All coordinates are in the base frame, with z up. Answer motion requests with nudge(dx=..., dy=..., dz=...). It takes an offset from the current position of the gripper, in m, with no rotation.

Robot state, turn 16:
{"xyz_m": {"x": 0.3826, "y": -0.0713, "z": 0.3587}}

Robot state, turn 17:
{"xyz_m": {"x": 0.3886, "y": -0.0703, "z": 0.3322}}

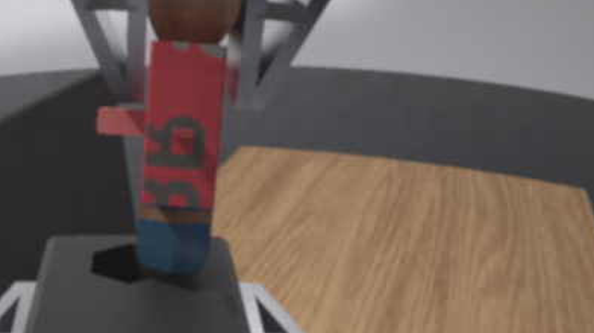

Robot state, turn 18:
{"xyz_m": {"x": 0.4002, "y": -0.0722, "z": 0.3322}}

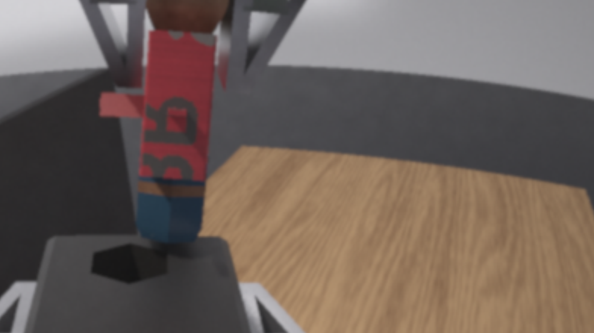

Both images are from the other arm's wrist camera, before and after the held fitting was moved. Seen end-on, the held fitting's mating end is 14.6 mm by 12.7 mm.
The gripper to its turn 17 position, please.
nudge(dx=-0.0116, dy=0.0019, dz=0.0000)
